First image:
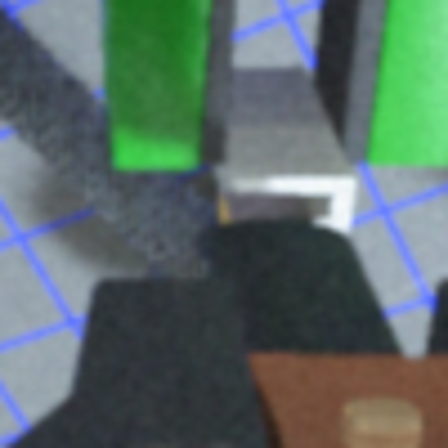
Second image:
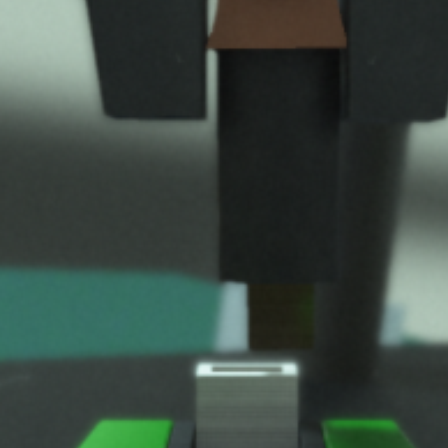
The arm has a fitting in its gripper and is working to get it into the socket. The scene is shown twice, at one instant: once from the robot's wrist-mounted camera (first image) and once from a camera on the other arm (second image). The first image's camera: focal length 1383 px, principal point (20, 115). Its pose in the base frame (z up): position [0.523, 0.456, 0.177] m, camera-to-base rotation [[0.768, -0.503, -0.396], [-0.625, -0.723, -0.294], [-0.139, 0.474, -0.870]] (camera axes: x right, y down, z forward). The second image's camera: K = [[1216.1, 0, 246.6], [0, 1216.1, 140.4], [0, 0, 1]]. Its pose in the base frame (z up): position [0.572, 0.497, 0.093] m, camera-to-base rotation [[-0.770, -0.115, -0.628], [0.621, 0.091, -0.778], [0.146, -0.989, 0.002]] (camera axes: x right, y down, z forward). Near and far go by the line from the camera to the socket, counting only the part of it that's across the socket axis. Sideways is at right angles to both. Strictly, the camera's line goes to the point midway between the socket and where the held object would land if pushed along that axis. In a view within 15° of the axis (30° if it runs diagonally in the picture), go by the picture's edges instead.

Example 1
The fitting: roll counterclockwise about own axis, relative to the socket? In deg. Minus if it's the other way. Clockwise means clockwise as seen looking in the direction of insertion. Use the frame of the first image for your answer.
-1.6
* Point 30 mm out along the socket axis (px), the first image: (368, 426)
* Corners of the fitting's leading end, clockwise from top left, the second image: (247, 346), (313, 345), (314, 350), (247, 350)
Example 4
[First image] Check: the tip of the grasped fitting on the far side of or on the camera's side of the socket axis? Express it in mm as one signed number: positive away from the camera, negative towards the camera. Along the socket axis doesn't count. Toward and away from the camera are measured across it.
-3.3
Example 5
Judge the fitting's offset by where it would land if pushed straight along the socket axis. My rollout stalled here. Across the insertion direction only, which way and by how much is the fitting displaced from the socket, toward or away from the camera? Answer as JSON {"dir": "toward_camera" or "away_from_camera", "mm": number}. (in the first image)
{"dir": "toward_camera", "mm": 3.3}
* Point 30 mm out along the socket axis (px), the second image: (247, 88)
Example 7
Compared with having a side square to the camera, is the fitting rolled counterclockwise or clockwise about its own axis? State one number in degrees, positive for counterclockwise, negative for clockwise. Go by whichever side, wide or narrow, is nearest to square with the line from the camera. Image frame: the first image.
-22.9
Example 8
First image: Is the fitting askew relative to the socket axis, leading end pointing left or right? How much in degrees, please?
Left, 1.5°
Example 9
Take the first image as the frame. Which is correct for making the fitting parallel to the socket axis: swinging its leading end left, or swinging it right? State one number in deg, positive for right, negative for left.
1.5
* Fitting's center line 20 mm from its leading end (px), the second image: (278, 158)
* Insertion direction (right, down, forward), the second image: [0.00, 1.00, 0.02]
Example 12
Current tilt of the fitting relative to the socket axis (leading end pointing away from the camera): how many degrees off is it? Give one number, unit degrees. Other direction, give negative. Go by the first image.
2.1
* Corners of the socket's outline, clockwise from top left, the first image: (250, 193), (335, 192), (332, 219), (248, 219)
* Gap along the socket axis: 2.7 mm
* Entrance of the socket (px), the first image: (291, 206)
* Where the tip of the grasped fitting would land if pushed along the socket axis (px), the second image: (280, 373)
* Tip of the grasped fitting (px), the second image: (280, 348)
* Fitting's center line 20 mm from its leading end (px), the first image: (306, 329)
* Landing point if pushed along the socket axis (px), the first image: (254, 185)
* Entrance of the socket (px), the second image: (247, 369)
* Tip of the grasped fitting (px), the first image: (259, 200)
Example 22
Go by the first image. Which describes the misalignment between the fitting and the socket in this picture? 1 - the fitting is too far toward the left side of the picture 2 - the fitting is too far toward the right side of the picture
1
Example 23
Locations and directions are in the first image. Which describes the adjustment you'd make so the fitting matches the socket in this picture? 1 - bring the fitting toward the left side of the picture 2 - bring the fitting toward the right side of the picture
2
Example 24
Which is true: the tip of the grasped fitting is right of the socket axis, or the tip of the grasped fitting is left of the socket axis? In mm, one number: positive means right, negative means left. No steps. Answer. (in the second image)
3.6
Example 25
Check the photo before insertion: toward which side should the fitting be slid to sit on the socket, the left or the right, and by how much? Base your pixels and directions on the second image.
The left, 3.6 mm
